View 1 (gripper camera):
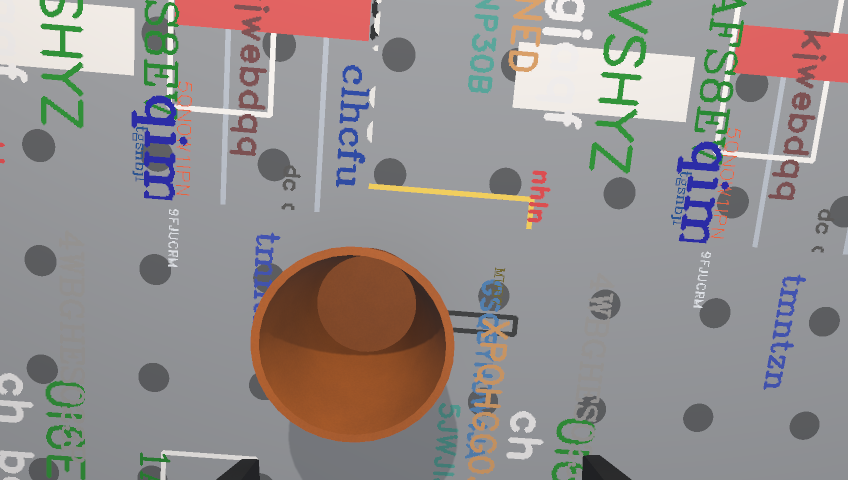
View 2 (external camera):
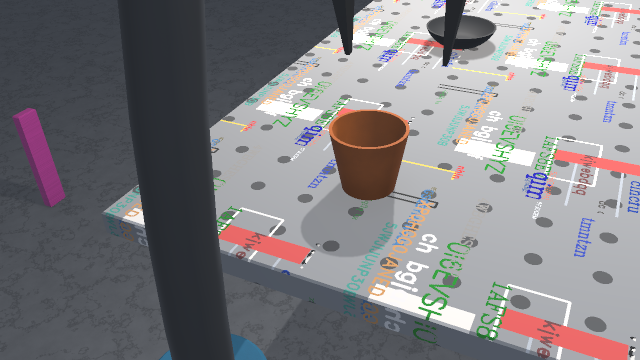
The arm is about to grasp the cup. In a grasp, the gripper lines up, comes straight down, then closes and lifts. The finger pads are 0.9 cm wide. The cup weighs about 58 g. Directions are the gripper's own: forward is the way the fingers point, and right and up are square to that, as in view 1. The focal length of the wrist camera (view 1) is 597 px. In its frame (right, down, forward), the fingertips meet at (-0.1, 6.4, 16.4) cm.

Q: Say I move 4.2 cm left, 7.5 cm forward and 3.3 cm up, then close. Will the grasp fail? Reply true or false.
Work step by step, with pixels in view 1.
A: Open fingertips: (199, 291) and (427, 289)
Their height above the table: 7.9 cm
Way in: clear.
Between the pads: nothing. They close 0.7 cm short of it.
Answer: true
